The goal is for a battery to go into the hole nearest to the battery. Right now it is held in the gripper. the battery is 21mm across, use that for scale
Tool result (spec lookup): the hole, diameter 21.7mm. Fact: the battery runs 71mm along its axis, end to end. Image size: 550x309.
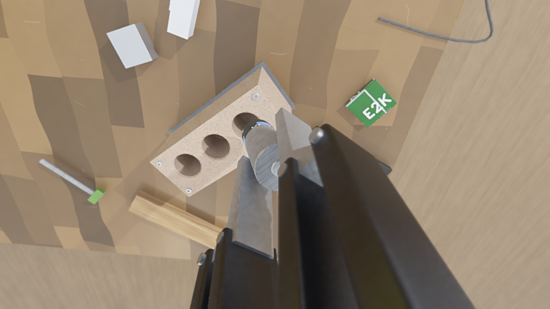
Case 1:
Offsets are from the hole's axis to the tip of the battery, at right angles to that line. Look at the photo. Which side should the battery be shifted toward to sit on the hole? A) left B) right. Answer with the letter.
A

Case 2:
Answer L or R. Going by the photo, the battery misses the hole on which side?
R

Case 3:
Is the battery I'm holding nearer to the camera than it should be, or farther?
It's nearer than it should be.

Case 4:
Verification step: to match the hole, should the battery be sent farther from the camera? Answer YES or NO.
YES

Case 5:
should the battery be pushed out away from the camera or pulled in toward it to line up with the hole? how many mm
pushed out away from the camera, 5.2 mm

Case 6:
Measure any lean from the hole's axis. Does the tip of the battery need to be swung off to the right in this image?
Yes.

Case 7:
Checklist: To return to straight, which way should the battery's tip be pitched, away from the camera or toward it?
The tip should be pitched 17.7° toward the camera.
